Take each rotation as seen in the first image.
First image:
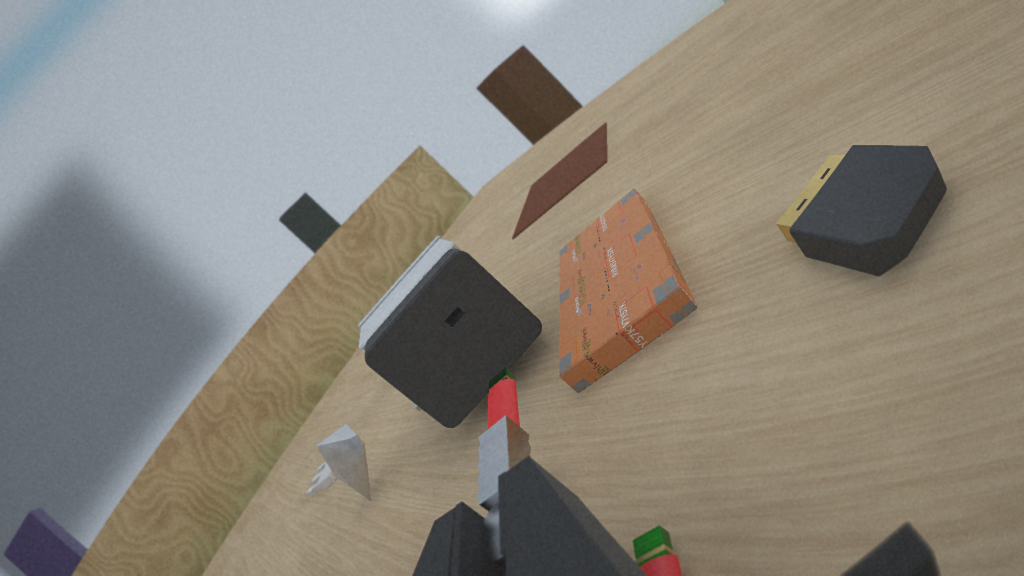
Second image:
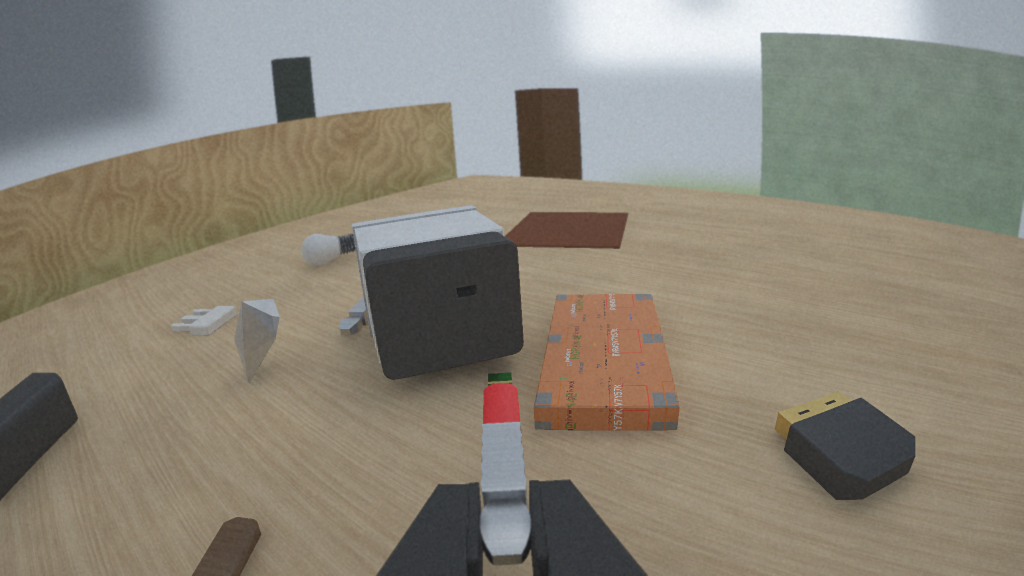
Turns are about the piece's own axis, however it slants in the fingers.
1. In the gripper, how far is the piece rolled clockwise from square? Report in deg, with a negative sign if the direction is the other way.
-2
